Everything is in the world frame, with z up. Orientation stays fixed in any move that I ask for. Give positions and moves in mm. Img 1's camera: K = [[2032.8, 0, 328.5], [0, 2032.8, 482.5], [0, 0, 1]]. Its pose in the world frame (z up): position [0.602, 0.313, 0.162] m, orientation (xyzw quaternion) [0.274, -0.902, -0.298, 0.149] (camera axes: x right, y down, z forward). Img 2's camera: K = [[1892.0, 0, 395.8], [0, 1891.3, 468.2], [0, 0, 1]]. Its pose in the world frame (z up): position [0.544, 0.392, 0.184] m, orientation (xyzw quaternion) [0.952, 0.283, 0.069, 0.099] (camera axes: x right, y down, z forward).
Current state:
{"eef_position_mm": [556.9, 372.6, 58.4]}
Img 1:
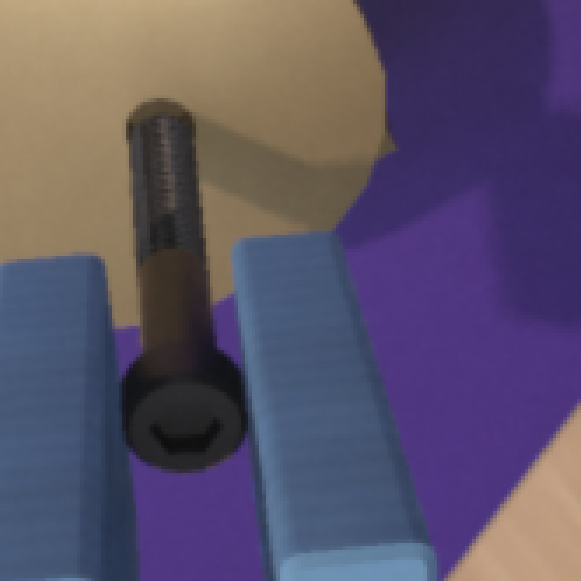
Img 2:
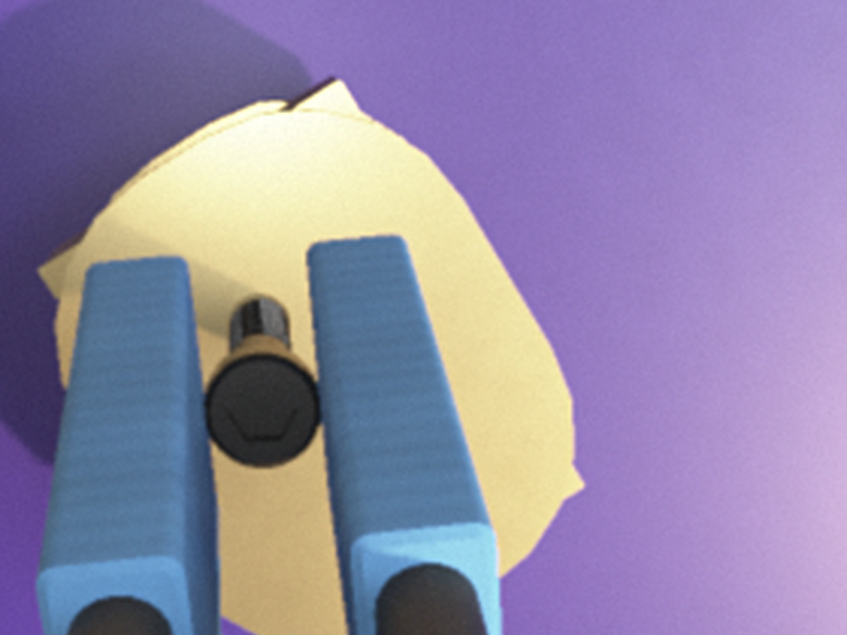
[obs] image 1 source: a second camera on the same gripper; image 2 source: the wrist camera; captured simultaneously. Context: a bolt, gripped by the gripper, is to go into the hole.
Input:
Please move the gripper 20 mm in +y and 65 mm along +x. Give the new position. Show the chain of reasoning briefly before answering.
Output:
Now at [556.9, 372.6, 58.4]
Move by [65.0, 20.0, 0.0]
x: 556.9 + 65.0 = 621.9
y: 372.6 + 20.0 = 392.6
z: 58.4 + 0.0 = 58.4
So: [621.9, 392.6, 58.4]
